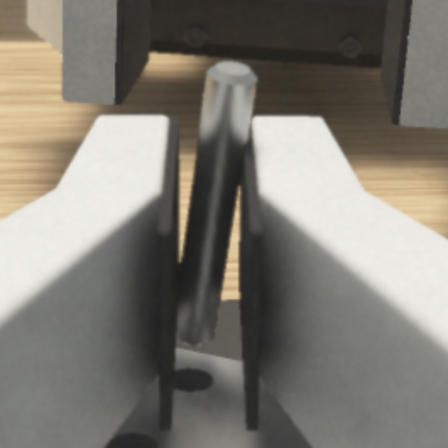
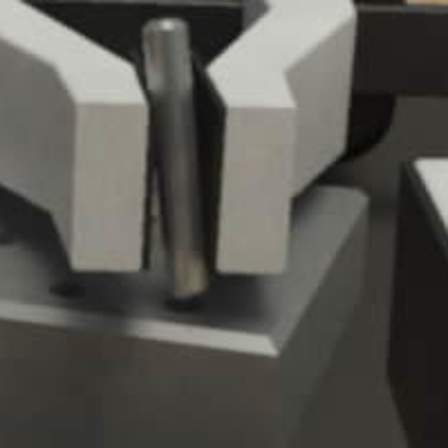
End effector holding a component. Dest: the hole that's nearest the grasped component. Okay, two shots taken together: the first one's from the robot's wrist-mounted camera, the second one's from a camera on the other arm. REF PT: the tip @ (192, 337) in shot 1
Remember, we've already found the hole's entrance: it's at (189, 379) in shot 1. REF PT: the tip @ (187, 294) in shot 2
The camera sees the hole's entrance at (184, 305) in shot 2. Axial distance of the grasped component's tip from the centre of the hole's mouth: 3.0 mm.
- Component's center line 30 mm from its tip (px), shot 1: (230, 86)
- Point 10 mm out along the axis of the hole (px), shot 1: (192, 295)
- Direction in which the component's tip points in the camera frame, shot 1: [-0.13, 0.87, 0.47]
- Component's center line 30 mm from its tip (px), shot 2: (165, 37)
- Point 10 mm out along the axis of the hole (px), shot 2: (187, 226)
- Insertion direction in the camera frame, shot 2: [-0.03, 0.93, 0.36]
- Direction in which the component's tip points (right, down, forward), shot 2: [0.09, 0.96, 0.25]
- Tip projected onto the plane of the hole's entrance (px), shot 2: (186, 318)
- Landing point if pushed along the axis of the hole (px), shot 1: (191, 361)
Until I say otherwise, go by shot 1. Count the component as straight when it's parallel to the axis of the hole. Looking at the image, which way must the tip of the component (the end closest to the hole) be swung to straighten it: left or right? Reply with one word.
right
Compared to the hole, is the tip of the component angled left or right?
Left.
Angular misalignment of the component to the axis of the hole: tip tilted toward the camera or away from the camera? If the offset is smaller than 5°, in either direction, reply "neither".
Away
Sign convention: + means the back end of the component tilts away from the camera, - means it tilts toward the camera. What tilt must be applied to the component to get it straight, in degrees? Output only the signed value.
+7
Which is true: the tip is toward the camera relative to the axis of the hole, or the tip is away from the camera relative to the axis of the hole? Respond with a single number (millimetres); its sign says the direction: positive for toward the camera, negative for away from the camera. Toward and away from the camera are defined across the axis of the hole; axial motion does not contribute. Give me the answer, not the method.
-4.1
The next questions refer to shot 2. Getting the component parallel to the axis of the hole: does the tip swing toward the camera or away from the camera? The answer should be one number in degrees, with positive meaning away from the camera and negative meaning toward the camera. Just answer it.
7
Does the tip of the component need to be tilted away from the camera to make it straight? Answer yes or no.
yes
